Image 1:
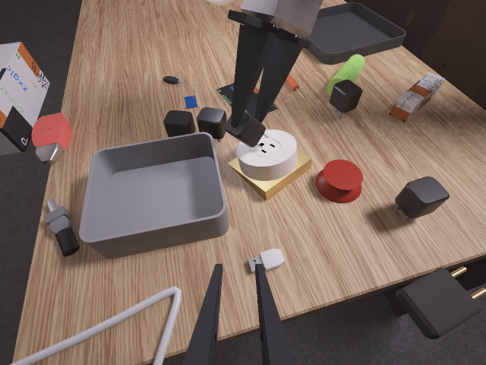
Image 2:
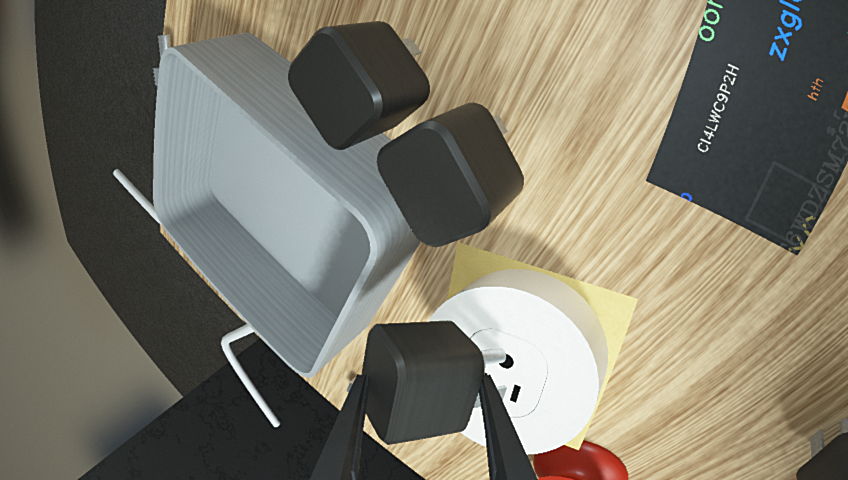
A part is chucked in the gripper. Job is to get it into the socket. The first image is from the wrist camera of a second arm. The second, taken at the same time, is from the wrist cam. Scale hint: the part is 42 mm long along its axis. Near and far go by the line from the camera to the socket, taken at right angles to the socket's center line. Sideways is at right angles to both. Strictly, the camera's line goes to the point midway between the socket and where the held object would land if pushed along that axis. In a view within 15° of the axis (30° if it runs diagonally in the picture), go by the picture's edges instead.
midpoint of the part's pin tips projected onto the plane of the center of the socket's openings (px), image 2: [504, 361]
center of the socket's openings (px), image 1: [265, 146]
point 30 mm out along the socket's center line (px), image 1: [261, 123]
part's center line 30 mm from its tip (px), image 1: [244, 127]
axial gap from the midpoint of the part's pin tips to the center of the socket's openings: 6.1 mm
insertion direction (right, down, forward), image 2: [0.50, -0.21, 0.84]
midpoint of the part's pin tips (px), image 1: [260, 140]
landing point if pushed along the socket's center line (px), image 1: [261, 144]
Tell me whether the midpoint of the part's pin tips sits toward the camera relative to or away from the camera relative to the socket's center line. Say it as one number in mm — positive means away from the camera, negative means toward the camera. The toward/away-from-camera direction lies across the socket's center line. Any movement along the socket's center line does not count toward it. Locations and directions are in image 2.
-5.0
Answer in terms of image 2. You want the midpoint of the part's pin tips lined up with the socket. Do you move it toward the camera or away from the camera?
away
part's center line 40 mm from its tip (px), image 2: [383, 384]
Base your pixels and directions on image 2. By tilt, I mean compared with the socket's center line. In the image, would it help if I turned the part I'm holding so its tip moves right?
No
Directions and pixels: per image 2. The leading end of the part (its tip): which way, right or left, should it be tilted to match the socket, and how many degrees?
Left, 34°
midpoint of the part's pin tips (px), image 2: [497, 370]
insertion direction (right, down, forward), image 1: [0.18, 0.72, 0.67]
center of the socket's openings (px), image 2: [501, 375]
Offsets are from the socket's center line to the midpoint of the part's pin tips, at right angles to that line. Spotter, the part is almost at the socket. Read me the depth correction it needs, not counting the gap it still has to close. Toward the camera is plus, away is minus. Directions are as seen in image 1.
+4.2 mm
